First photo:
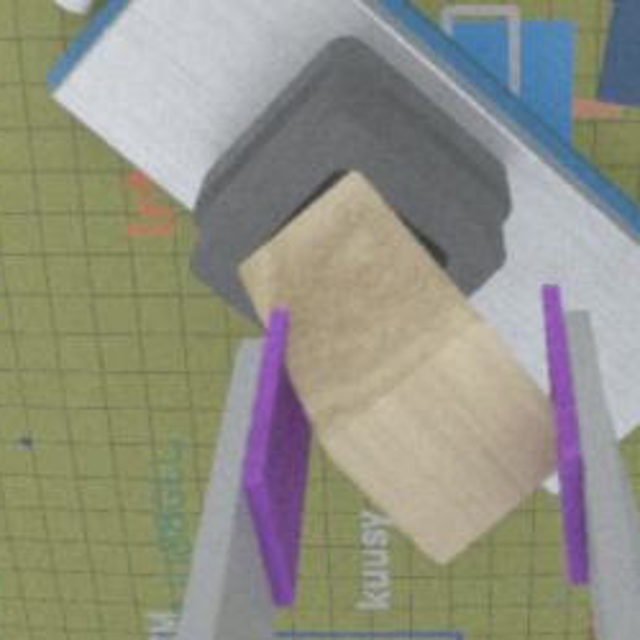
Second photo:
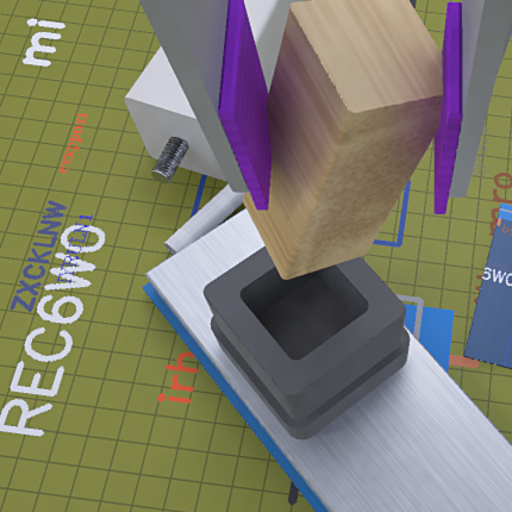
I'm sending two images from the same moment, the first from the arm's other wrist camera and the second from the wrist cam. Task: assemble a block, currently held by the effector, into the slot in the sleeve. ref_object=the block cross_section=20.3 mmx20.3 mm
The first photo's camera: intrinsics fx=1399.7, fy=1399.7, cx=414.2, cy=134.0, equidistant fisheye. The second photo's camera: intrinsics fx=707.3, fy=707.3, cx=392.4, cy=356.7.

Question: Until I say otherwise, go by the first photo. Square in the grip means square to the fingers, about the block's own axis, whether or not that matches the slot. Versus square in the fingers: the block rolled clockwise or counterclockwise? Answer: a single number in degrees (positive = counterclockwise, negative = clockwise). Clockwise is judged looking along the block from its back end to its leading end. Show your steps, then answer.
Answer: Across its leading end, its midline runs from [283, 321] to [401, 222]
Square in the fingers, that would run from [267, 288] to [416, 255]
So it's rolled about 30° counterclockwise
Final answer: 30
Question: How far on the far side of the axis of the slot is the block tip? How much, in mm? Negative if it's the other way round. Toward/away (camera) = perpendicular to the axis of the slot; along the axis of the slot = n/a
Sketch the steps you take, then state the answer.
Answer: The first photo: leading end at [342, 271], slot at [346, 263]
The second photo: leading end at [305, 226], slot at [304, 299]
Let g be the gap along the axis, d the offset away from the first photo's camera, and s the offset to the right in the first photo
s ≈ -0.5 mm
In the first photo it looks 1.2 mm out along the axis: 0.45 g + 0.89 d = 1.2
In the second photo it looks 15.0 mm out along the axis: 0.44 g - 0.81 d - 0.39 s = 15.0
Solving: g = 18.7 mm, d = -8.1 mm
Final answer: -8.1
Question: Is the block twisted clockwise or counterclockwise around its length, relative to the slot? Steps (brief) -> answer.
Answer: Across its leading end, its midline runs from [283, 321] to [401, 222]
Matched to the slot, that would run from [293, 329] to [391, 213]
So it's rolled about 11° clockwise
Final answer: Clockwise
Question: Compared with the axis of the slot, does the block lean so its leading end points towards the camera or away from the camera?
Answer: Away
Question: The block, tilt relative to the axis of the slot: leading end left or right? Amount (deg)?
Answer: 16° left
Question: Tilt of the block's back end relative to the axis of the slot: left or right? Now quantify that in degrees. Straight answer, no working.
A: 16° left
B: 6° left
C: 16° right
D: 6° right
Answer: C
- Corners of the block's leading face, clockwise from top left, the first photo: [235, 269], [355, 167], [445, 274], [330, 370]
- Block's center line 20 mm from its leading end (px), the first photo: [382, 332]
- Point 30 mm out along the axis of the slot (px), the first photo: [337, 369]
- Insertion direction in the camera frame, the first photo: [0.00, -0.37, 0.93]
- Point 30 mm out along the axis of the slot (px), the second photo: [291, 231]
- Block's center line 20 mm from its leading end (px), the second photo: [329, 168]
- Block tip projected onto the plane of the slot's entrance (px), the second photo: [312, 268]
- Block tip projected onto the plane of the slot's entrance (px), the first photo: [348, 212]
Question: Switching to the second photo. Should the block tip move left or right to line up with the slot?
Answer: Left
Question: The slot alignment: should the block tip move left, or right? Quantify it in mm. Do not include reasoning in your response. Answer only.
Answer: 2.9 mm left
